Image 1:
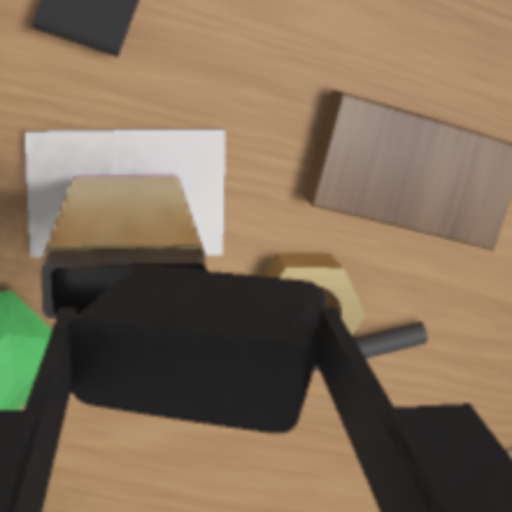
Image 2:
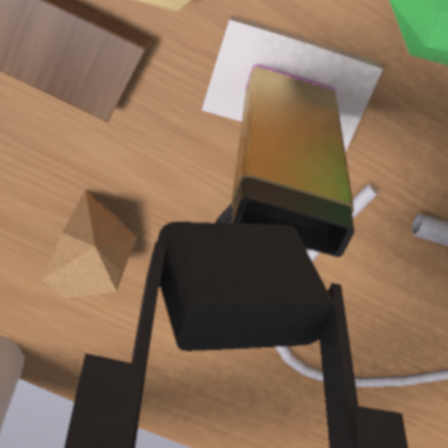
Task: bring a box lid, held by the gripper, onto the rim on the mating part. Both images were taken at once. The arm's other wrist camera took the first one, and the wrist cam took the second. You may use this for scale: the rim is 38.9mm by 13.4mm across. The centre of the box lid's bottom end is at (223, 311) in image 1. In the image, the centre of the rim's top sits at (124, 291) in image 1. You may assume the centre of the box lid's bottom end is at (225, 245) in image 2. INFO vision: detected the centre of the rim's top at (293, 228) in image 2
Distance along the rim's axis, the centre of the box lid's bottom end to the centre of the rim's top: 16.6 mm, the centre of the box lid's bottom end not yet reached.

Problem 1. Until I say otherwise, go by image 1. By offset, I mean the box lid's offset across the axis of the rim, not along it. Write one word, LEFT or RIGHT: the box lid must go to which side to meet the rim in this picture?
LEFT
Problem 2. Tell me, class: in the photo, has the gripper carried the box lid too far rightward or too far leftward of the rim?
It has carried it too far rightward.
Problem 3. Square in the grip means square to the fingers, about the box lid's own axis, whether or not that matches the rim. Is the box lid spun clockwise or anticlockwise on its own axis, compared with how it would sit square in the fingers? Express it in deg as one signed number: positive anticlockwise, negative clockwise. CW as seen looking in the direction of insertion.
0
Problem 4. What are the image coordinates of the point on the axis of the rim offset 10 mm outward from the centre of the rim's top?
(124, 306)
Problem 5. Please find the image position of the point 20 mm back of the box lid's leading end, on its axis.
(198, 348)
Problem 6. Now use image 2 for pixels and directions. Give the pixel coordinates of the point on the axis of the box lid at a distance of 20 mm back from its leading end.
(245, 293)
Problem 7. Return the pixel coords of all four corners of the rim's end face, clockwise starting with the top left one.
(241, 196), (356, 228), (341, 258), (230, 228)
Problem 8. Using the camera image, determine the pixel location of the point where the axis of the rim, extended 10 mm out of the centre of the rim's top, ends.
(293, 247)
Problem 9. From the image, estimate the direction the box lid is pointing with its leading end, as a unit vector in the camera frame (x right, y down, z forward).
[-0.29, -0.69, 0.66]
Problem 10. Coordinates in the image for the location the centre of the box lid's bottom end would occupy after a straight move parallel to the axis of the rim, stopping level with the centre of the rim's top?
(229, 213)
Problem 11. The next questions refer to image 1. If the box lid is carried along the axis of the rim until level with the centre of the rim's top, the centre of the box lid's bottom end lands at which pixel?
(214, 286)
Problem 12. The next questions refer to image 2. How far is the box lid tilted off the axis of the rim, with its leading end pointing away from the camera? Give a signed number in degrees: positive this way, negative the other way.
-5
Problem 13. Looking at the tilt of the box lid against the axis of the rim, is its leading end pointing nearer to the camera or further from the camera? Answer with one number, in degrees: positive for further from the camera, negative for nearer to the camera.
-5
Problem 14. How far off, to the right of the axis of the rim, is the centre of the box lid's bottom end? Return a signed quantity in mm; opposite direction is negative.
-20.7
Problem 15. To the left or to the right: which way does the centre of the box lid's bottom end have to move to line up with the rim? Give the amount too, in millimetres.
20.7 mm right
